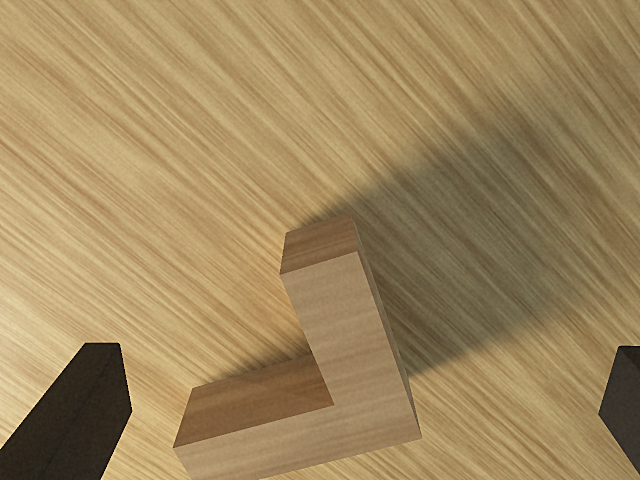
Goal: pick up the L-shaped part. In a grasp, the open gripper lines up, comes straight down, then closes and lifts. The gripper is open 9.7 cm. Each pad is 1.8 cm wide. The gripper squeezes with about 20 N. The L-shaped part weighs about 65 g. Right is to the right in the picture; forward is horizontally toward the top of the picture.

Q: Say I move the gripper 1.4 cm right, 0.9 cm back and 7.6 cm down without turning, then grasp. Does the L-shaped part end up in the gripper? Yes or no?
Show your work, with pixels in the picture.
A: Open fingertips: [247, 255] and [530, 257]
Their height above the table: 1.0 cm
Way in: clear.
The fingers overlap it by 2.2 cm from their tips.
Width at the pads: 2.4 cm
Once gripped, the pads press on it head-on.
Weight: about 65 g
Center of mass: [314, 373], 4.6 cm horizontally from the middle of where it's gripped
The pads can hold that.
Answer: Yes

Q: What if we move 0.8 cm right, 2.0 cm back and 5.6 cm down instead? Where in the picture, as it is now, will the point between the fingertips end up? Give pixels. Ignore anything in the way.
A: [374, 314]

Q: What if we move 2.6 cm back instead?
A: [362, 474]

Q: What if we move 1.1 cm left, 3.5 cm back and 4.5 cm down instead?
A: [315, 374]

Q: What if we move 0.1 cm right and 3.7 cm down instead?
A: [360, 289]

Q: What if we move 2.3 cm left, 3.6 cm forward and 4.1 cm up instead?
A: [182, 363]

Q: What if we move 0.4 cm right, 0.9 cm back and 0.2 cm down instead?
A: [383, 406]

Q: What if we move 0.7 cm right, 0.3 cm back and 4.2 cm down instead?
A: [377, 290]
